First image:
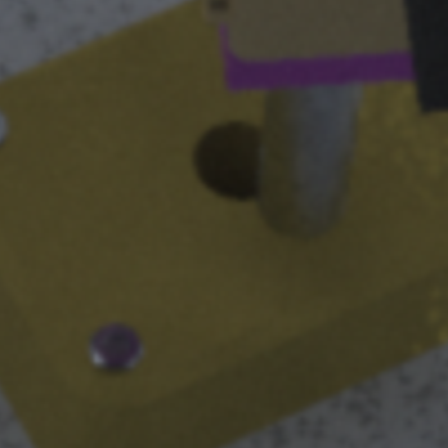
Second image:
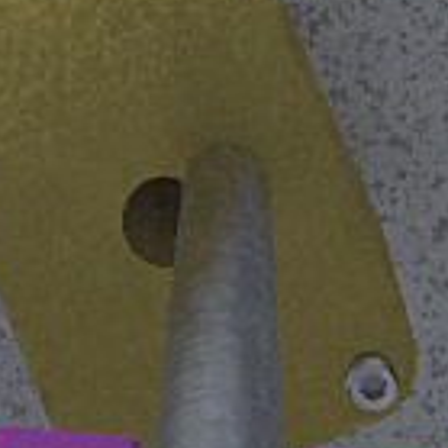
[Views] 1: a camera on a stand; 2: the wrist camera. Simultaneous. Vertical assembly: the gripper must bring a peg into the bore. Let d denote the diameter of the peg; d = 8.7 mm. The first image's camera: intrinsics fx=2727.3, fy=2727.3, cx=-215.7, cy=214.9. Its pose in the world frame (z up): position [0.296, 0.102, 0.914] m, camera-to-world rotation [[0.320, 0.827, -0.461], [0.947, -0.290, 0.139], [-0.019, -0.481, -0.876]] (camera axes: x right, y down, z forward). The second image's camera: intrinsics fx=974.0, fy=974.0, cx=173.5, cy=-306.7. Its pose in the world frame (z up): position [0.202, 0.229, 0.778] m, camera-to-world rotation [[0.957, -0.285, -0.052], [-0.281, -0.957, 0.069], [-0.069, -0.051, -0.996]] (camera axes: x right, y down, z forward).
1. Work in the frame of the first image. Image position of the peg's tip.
(301, 200)
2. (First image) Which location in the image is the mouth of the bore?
(238, 160)
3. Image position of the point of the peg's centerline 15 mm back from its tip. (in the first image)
(310, 122)
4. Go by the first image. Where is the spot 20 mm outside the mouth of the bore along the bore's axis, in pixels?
(266, 53)
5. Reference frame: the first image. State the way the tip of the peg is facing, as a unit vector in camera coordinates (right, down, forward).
[0.11, 0.48, 0.87]
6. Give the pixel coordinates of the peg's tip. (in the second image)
(226, 184)
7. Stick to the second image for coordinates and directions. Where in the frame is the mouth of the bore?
(166, 222)
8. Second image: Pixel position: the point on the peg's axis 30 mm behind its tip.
(219, 421)
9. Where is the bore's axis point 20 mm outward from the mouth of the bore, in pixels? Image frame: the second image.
(147, 341)
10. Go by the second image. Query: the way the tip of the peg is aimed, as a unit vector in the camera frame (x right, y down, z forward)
[0.07, -0.04, 1.00]
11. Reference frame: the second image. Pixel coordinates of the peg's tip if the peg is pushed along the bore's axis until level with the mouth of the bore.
(226, 173)
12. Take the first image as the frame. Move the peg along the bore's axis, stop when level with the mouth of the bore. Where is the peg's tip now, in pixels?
(297, 212)
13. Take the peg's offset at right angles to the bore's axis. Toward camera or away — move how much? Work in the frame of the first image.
4 mm away from the camera.
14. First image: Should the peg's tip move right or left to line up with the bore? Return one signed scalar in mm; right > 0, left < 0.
-7
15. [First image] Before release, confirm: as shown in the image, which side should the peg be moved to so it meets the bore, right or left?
Left
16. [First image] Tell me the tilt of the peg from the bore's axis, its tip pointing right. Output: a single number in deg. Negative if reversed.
+5
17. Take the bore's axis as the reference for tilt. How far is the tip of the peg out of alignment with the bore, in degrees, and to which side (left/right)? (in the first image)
5 degrees, right
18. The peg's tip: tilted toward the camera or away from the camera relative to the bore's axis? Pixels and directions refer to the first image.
away
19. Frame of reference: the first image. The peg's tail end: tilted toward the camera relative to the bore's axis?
yes
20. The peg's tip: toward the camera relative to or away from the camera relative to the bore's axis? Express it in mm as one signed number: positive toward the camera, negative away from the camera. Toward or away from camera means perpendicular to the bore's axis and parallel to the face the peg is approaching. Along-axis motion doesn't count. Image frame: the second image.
+6
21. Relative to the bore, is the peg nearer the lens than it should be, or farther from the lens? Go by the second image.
Nearer
